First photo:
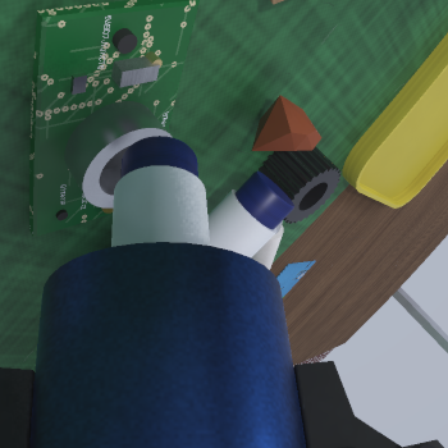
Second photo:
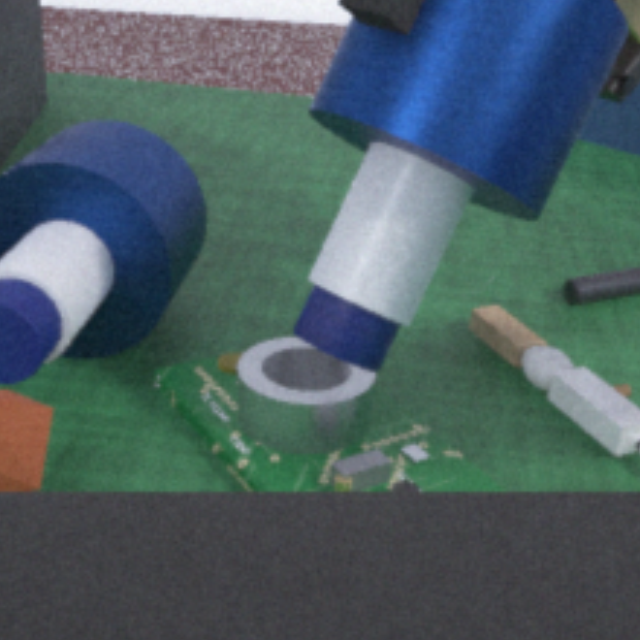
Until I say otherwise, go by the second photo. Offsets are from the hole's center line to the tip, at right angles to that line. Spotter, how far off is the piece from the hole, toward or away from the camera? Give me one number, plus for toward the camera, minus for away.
+10 mm

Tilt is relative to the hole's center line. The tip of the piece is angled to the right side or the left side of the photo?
It is angled to the left side.

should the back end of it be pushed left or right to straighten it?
left

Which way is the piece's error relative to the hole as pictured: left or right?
Right

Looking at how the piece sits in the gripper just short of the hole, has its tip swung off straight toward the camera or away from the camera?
Its tip has swung 22° toward the camera.

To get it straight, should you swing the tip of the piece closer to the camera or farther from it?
farther

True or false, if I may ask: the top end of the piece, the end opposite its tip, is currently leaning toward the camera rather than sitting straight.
False
